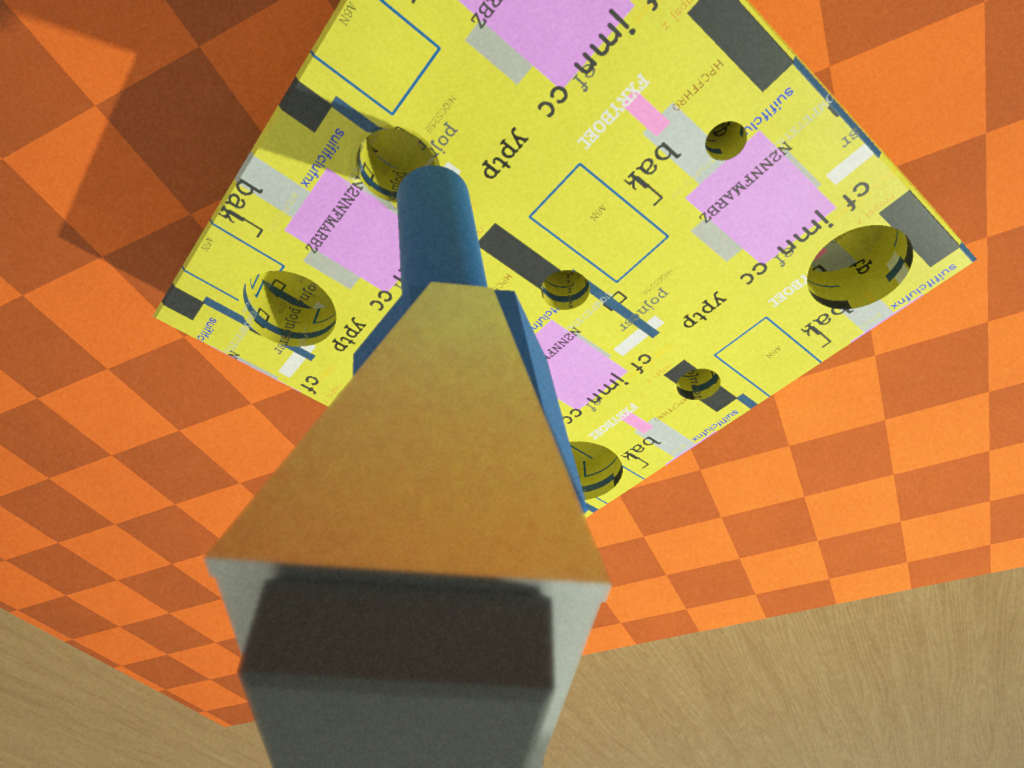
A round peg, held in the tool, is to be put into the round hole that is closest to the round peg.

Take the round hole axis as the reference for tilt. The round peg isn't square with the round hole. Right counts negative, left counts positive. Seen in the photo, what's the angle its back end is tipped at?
-9°
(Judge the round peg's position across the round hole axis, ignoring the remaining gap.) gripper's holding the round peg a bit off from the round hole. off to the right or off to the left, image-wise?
to the right
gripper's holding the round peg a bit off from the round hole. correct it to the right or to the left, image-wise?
to the left
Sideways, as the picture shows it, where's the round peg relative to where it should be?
Too far right
